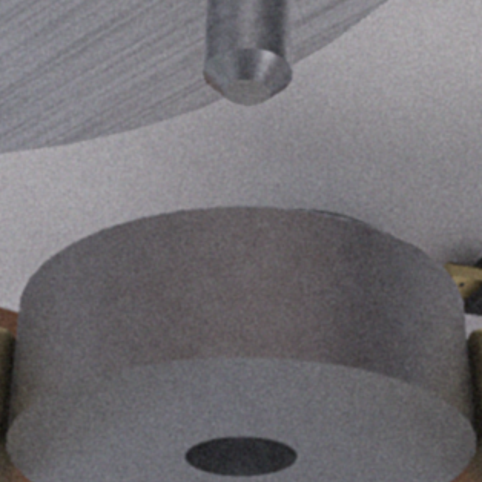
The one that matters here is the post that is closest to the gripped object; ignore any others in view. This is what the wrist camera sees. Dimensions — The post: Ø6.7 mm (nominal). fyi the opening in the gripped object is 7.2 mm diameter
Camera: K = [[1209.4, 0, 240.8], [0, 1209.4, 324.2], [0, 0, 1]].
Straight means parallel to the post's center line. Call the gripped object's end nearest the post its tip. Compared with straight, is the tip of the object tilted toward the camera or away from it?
The tip is tilted 5.0° away from the camera.

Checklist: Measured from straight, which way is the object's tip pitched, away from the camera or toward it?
The tip is pitched 5.0° away from the camera.

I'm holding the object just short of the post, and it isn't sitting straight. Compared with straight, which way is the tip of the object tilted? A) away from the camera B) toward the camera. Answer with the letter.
A

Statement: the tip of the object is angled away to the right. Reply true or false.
false

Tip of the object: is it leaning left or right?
Left.

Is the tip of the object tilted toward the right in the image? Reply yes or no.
no

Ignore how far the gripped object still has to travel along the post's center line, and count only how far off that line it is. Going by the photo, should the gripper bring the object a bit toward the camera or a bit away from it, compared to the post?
A bit away from the camera, 1.4 mm.

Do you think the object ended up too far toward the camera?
Yes

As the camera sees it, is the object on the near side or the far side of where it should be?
the near side
